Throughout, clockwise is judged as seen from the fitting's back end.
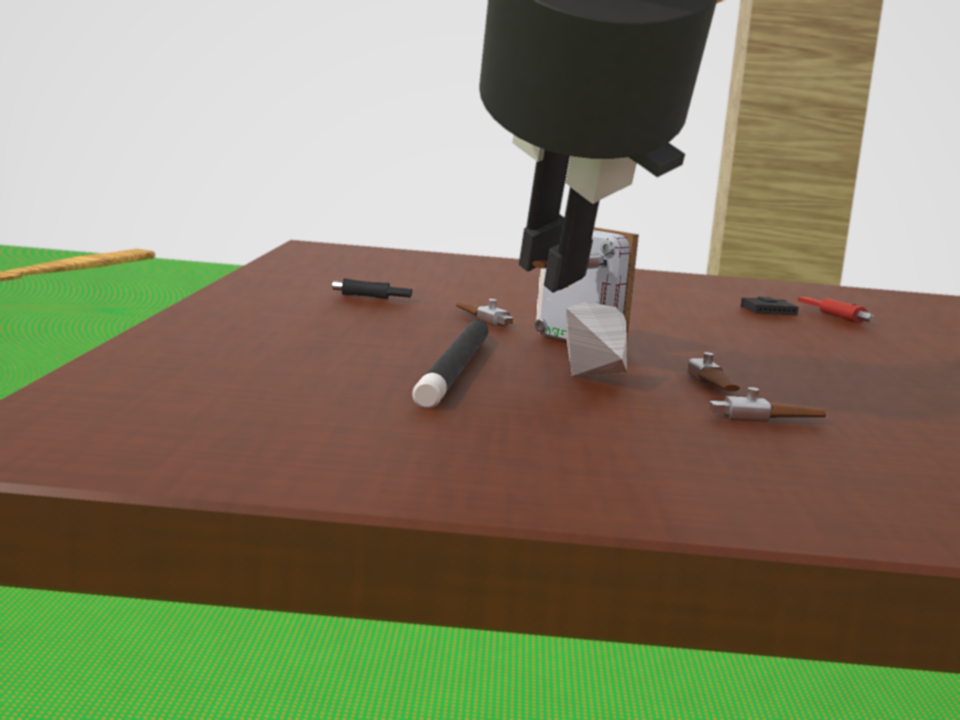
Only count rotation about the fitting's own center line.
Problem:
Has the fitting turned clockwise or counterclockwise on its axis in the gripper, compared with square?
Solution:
Counterclockwise
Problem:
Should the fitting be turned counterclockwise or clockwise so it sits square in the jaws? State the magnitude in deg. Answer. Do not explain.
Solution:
21° clockwise
